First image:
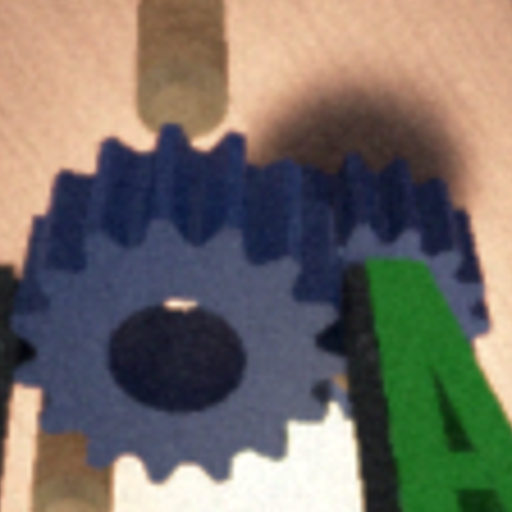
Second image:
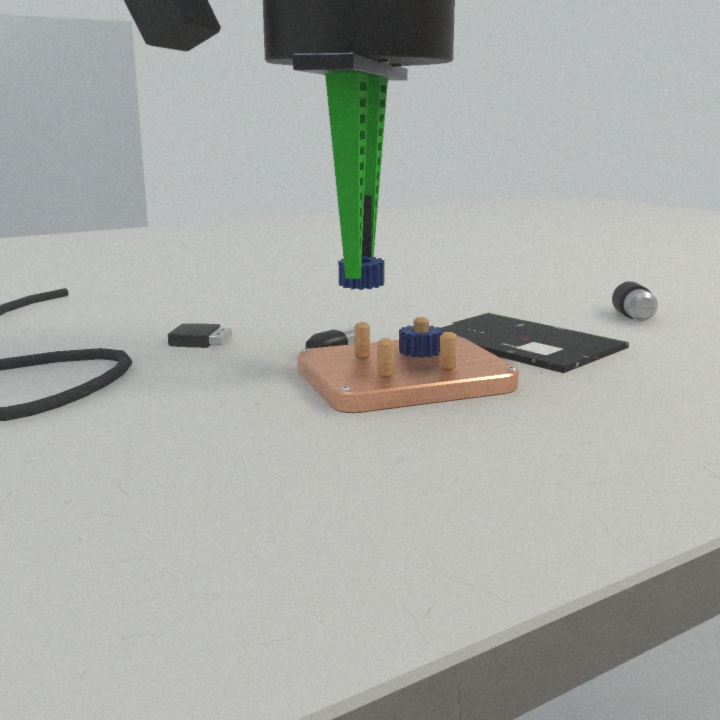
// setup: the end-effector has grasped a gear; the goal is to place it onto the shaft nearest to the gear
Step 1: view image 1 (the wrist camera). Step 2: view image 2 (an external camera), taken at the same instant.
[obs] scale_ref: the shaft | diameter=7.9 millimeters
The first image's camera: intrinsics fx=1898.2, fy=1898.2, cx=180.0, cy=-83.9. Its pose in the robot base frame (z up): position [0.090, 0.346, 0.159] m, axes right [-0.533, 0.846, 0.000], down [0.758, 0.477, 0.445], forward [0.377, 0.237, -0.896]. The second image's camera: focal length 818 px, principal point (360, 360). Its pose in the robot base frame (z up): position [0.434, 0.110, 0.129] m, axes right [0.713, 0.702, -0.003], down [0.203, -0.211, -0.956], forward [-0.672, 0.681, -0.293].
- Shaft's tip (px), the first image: (181, 111)
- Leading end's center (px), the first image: (184, 255)
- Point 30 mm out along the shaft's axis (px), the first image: (182, 351)
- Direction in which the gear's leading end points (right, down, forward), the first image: [0.05, -0.44, 0.89]
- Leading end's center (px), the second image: (361, 283)
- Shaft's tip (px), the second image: (362, 323)
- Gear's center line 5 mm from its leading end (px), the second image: (361, 273)
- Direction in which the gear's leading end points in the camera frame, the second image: [0.01, 0.94, 0.34]
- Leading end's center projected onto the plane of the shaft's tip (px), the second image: (361, 323)
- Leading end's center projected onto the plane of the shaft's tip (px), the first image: (184, 107)
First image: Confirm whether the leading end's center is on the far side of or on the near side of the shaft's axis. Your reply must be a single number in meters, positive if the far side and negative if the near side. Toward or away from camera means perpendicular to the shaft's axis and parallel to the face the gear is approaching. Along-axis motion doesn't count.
-0.0004
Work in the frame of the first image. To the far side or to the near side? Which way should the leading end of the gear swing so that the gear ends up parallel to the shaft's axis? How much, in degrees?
0°
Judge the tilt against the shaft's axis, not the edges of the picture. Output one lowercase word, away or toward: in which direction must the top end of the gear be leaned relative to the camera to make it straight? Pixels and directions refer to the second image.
away
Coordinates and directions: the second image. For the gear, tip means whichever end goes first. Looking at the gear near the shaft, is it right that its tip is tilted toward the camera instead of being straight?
No
